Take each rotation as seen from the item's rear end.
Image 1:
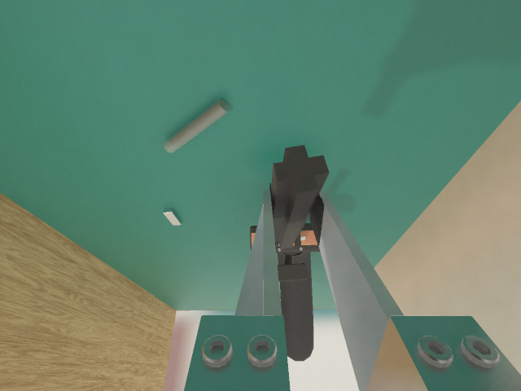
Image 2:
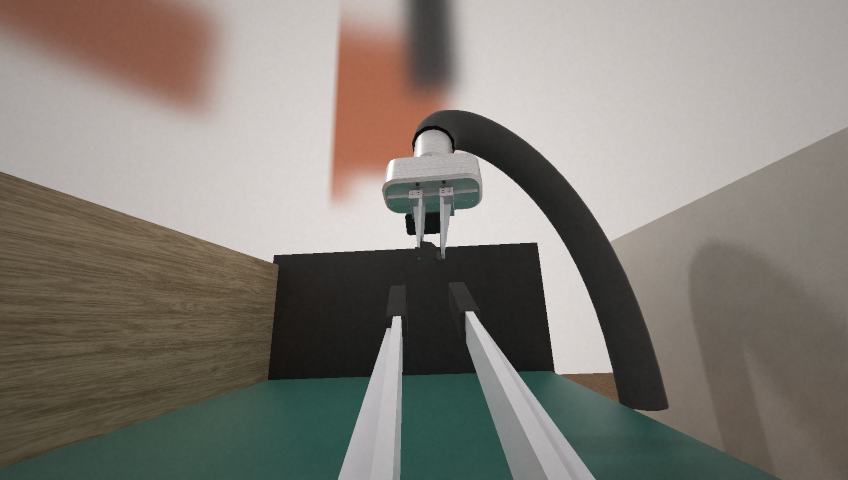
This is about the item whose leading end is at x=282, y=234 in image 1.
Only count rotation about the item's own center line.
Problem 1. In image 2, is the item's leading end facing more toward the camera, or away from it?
toward

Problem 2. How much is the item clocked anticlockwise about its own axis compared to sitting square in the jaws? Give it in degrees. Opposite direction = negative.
+11

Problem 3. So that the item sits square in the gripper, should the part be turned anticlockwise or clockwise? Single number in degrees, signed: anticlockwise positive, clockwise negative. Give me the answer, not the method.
-11
